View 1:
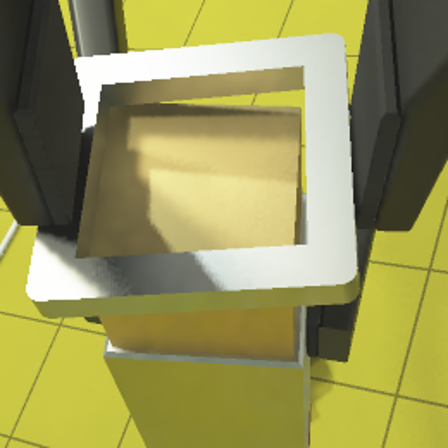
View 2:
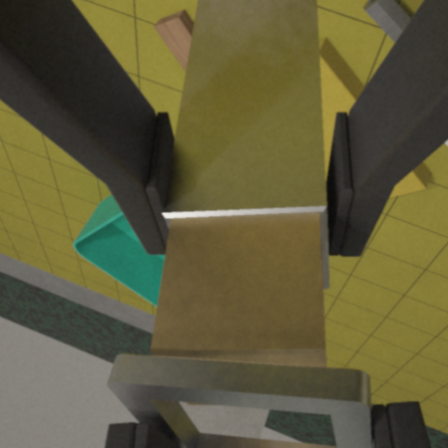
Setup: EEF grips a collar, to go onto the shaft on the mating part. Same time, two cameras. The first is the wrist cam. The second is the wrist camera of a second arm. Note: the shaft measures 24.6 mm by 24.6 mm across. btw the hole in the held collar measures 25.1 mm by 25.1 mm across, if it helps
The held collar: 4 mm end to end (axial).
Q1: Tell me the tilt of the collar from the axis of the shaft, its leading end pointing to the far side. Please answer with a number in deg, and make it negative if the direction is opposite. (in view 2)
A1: 3.4
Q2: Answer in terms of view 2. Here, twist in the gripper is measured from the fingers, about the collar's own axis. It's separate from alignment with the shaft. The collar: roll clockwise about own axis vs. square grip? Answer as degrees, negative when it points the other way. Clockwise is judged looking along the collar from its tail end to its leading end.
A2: 0.6
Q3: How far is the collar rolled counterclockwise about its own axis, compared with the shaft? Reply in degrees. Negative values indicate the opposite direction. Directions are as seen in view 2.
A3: 3.4
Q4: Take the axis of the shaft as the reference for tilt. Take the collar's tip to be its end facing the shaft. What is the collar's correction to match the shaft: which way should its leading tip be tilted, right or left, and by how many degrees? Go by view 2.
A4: Left, 6.7 degrees
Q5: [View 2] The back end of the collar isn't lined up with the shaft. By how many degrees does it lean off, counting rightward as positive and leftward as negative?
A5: -6.7°
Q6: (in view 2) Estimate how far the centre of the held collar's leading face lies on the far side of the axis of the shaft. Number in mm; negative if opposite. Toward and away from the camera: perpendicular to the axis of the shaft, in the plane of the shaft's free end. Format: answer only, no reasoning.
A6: 1
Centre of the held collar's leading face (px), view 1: (202, 179)
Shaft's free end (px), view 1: (195, 186)
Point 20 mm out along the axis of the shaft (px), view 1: (176, 87)
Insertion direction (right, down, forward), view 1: [0.08, 0.54, 0.84]
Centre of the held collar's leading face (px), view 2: (257, 411)
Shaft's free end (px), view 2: (247, 380)
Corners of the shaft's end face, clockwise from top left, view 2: (150, 350), (324, 348), (328, 405), (188, 405)
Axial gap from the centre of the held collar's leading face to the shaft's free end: 4 mm
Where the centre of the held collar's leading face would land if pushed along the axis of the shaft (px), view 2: (257, 384)
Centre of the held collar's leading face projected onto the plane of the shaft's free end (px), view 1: (205, 197)
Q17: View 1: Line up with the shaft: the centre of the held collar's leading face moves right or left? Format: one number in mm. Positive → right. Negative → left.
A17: -1
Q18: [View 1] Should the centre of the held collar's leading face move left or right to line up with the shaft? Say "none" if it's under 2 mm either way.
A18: none
